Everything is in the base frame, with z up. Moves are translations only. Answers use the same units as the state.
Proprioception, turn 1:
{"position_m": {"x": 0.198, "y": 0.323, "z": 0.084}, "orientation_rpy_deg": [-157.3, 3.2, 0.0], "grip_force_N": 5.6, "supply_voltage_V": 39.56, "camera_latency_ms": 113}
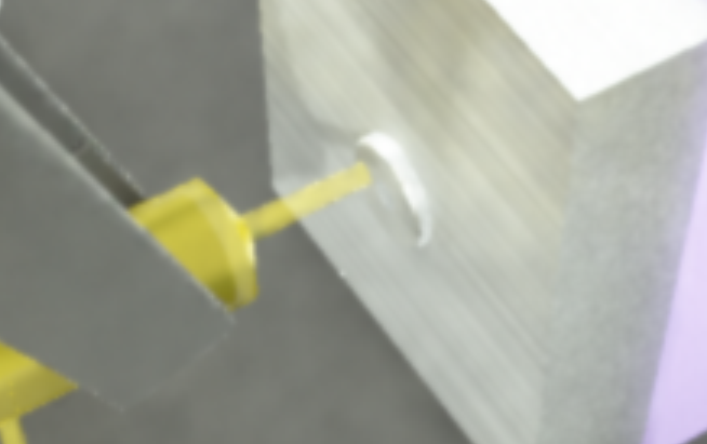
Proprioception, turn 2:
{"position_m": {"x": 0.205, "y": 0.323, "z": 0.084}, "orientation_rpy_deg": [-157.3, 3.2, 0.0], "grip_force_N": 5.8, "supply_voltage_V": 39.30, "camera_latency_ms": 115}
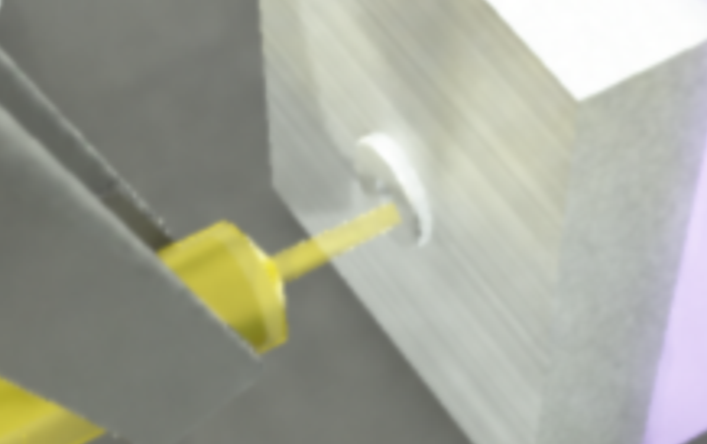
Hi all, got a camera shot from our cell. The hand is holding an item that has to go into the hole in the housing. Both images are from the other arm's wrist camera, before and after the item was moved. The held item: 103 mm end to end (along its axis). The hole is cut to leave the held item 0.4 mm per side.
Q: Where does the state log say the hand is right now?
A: {"x": 0.205, "y": 0.323, "z": 0.084}
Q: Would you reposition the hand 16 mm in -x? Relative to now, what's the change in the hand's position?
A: {"x": -0.016, "y": 0.000, "z": 0.000}
